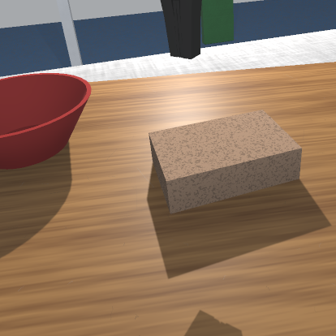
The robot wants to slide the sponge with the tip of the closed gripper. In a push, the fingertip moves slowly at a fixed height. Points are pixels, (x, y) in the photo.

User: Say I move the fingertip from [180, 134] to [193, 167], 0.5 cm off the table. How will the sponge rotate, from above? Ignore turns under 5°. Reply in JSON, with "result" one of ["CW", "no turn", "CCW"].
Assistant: {"result": "CCW"}
